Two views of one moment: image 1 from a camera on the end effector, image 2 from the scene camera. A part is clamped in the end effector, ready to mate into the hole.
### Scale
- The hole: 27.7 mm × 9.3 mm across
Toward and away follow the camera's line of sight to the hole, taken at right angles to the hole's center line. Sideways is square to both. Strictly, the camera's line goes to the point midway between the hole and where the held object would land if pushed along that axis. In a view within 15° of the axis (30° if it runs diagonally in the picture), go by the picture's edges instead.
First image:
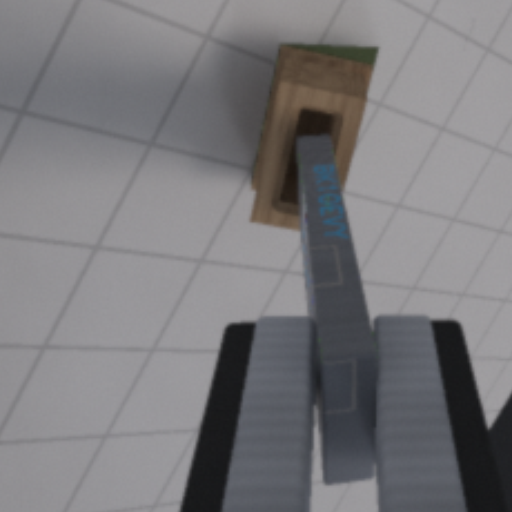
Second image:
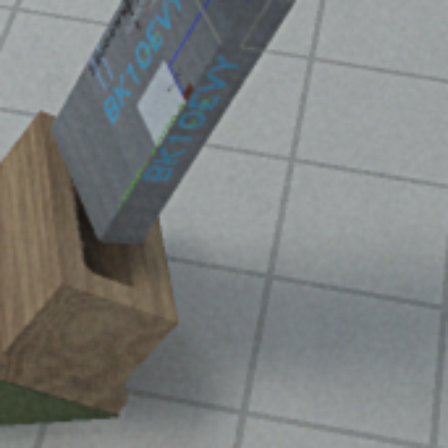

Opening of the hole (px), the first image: (306, 162)
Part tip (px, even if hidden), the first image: (314, 180)
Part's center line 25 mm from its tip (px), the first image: (323, 242)
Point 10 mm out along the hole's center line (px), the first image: (304, 182)
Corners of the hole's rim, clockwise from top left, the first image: (300, 110), (336, 118), (313, 212), (278, 205)
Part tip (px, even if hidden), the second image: (94, 186)
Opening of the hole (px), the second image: (107, 213)
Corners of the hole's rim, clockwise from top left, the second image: (75, 148), (120, 165), (140, 281), (92, 265)
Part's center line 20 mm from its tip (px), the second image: (145, 100)
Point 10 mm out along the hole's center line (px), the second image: (139, 174)
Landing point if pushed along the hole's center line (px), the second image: (90, 190)
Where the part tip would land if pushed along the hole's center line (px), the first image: (314, 178)

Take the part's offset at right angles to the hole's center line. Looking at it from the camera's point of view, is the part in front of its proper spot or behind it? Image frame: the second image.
behind

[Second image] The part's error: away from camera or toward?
Away from the camera.

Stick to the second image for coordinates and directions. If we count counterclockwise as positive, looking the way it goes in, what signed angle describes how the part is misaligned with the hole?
13°

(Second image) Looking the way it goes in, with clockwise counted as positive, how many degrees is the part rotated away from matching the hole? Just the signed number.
-13

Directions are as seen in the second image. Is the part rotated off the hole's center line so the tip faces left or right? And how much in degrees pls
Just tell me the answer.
7° right

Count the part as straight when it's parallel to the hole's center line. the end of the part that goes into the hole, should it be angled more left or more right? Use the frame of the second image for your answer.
left

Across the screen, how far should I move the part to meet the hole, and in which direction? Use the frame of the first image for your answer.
2.4 mm to the left
